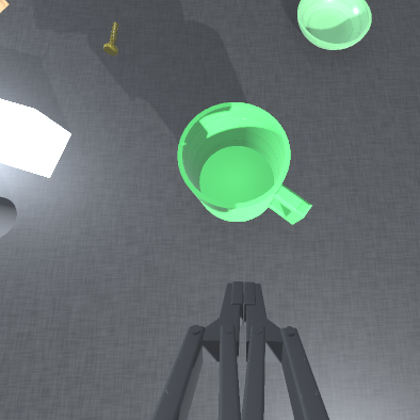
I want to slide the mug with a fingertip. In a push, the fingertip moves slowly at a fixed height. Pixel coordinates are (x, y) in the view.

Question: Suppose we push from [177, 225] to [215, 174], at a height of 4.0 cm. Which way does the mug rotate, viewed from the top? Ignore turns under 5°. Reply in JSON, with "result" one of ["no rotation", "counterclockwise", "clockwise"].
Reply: {"result": "clockwise"}
